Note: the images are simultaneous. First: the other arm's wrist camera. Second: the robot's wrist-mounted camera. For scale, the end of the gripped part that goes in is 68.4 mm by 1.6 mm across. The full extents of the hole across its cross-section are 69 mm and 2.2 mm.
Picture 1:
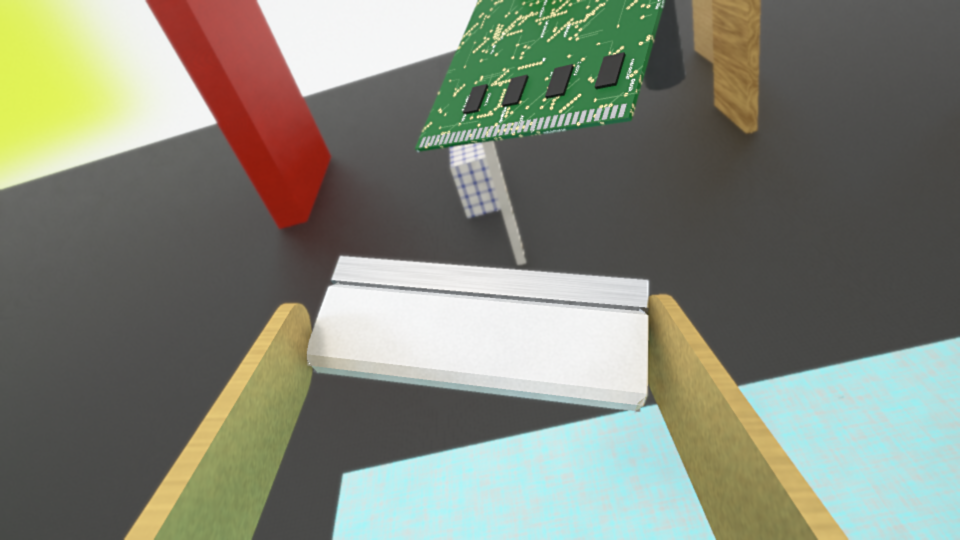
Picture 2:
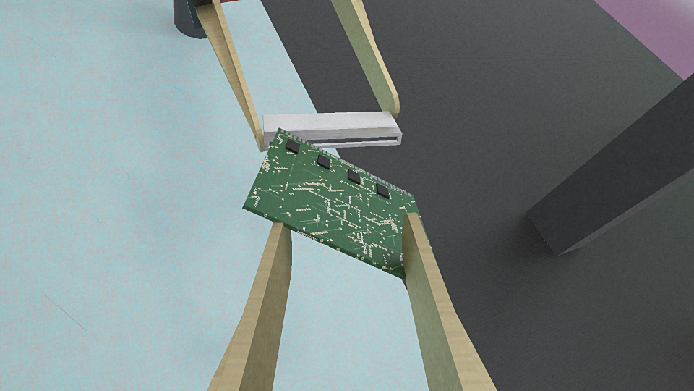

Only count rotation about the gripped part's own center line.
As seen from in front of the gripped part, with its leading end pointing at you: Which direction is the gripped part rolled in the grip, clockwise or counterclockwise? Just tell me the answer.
Counterclockwise
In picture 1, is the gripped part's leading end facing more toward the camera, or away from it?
Toward
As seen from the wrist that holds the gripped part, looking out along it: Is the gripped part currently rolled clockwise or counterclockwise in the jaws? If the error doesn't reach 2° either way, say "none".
Clockwise
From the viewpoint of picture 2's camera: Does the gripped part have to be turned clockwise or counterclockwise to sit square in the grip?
Counterclockwise
